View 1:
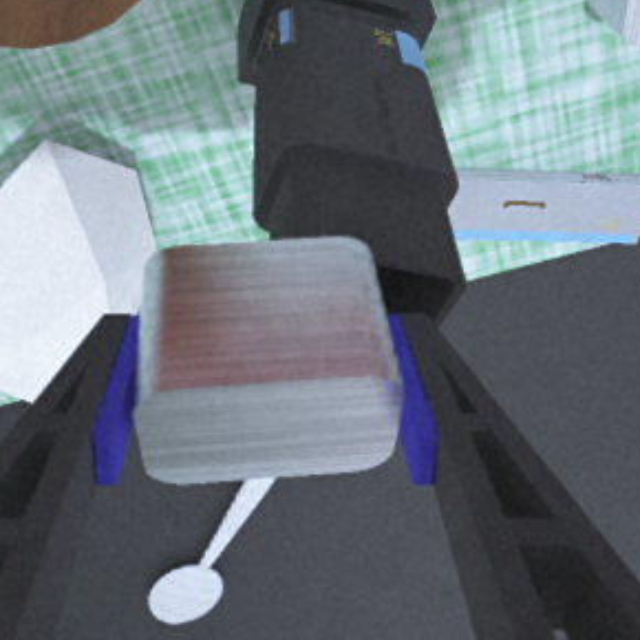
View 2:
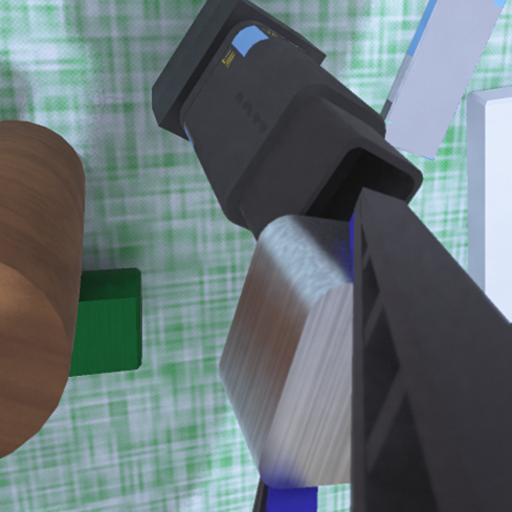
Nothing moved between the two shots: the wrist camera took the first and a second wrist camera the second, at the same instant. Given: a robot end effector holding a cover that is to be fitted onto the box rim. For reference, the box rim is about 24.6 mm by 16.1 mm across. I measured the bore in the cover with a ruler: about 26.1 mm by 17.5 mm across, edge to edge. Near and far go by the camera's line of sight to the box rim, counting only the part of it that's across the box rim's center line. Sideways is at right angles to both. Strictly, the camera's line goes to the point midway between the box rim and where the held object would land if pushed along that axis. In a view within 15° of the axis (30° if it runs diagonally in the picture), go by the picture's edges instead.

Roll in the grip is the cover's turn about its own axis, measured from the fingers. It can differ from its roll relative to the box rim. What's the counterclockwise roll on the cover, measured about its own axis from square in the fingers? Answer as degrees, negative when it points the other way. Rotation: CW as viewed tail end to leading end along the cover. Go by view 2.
0
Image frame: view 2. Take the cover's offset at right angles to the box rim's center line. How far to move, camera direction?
8 mm toward the camera.
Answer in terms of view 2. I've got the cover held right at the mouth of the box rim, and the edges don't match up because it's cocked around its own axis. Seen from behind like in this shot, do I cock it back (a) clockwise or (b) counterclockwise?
a
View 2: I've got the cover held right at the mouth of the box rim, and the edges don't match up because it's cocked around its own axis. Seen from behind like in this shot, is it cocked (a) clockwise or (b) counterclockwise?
b
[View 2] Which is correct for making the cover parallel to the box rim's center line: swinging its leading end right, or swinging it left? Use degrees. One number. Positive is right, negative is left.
4
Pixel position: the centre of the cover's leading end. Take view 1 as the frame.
(258, 292)
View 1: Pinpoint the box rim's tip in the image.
(366, 299)
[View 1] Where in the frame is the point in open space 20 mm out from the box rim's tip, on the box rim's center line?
(385, 437)
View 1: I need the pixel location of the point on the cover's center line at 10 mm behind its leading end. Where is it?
(264, 357)
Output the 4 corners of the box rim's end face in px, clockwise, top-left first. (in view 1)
(299, 245), (473, 278), (426, 346), (265, 318)
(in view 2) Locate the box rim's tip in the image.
(348, 219)
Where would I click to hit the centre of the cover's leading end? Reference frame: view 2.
(301, 305)
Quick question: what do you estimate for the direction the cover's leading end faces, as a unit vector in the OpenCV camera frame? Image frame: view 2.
[-0.41, -0.30, 0.86]
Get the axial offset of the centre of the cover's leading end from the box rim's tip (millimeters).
1
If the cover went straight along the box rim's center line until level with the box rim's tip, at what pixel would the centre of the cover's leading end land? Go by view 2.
(298, 300)
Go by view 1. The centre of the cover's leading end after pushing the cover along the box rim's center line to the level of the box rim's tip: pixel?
(258, 284)
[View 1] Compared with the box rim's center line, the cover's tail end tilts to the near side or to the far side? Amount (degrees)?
1° to the far side
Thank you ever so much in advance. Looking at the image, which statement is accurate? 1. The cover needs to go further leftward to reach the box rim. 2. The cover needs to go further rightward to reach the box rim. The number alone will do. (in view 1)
2
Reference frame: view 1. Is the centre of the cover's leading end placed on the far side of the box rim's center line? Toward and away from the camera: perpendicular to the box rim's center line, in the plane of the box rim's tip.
No
